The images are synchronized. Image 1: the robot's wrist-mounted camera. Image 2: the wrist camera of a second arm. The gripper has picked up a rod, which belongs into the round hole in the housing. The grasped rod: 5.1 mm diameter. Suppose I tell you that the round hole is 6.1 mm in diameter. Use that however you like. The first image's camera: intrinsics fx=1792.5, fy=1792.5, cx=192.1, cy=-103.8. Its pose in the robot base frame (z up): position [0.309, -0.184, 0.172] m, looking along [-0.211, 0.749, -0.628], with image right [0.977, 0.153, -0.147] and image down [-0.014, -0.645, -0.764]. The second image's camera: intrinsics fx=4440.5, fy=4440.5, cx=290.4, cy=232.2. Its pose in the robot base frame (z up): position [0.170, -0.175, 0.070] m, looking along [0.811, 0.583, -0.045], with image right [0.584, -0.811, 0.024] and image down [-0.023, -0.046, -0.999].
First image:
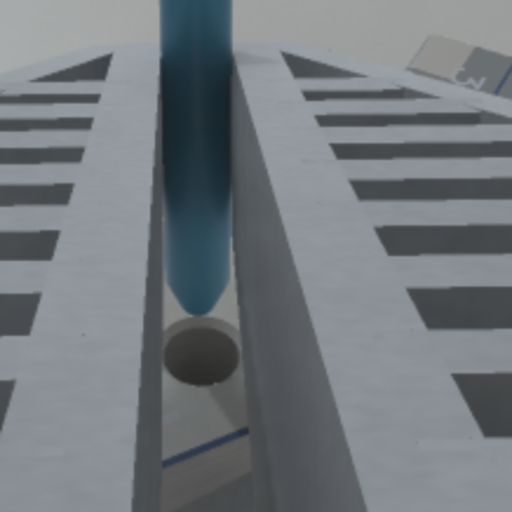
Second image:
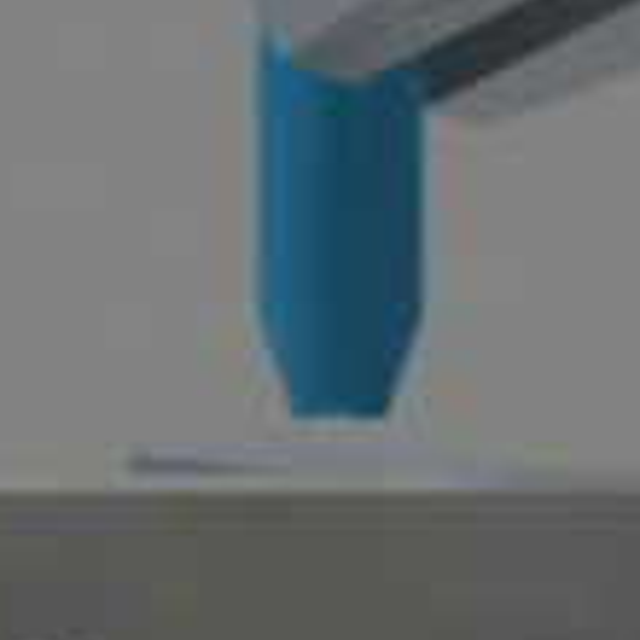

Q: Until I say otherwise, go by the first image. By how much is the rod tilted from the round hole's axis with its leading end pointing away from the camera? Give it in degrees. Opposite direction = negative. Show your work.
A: If it were straight, the rod would be seen about 43° from end-on
It's seen about 43° from end-on
Its rear end leans 43 - 43 = 0°
=> 0
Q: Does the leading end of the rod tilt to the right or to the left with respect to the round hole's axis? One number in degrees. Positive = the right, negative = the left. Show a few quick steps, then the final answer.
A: Leading end at [198, 302]
20 mm back along its center line: [196, 110]
If it were straight, that would be at [197, 109]
The difference has a component of 0.6 px to the left
At about 13.7 px/mm, that's 0.6 / 13.7 = 0.0 mm
Its rear end leans asin(0.0 / 20) = 0° that way
=> 0
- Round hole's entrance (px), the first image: [201, 350]
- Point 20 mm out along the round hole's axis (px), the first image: [200, 159]
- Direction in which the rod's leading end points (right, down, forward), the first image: [0.01, 0.83, 0.56]
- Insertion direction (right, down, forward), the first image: [0.00, 0.83, 0.56]
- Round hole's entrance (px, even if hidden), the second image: [433, 492]
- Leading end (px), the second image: [338, 420]
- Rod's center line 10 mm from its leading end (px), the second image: [340, 92]
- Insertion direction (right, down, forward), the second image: [0.00, 0.99, -0.13]
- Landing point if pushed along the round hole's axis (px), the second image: [339, 494]
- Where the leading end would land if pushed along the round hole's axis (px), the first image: [198, 322]
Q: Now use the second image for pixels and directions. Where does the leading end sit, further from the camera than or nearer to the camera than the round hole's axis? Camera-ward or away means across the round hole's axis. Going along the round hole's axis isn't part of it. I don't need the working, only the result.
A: Further
